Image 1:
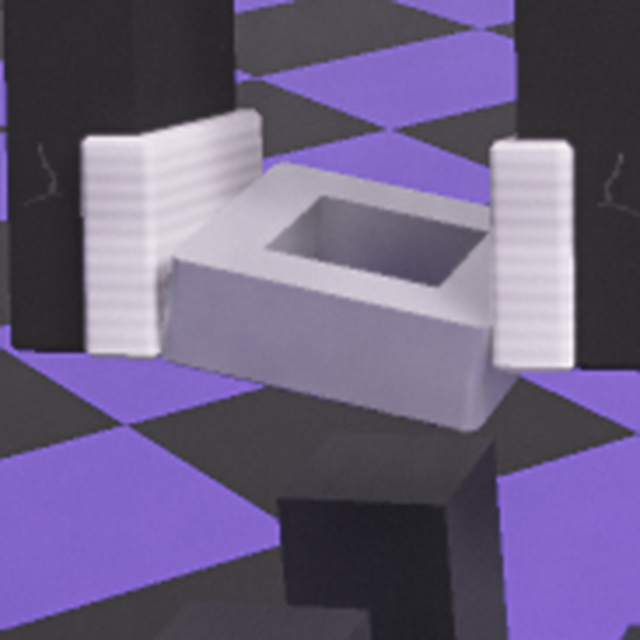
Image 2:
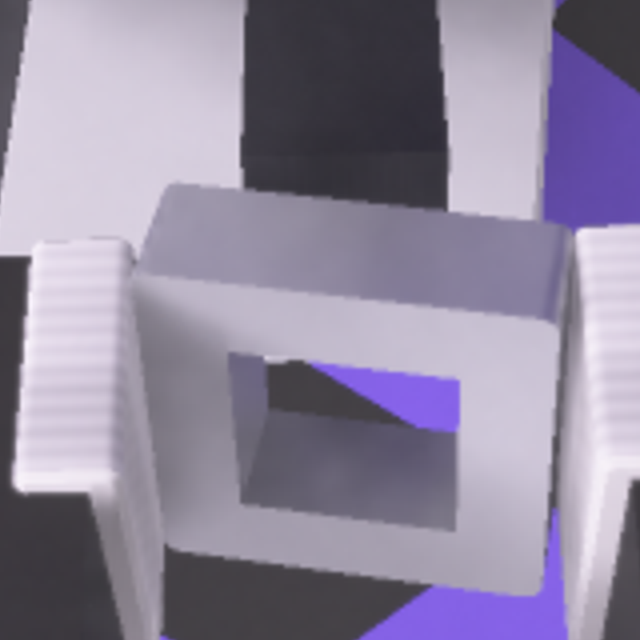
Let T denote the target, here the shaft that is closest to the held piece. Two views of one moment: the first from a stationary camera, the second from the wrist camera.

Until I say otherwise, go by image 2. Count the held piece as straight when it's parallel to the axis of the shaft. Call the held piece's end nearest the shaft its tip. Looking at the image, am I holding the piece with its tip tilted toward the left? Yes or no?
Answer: No
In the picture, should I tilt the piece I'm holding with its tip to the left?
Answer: Yes
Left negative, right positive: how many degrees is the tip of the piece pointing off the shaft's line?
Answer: 12°
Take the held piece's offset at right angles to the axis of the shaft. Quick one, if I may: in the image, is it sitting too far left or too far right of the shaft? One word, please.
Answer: right
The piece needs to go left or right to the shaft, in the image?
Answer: Left
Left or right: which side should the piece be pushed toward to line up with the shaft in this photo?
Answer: left
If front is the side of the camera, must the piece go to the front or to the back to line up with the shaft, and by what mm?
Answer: To the front, 1.1 mm.
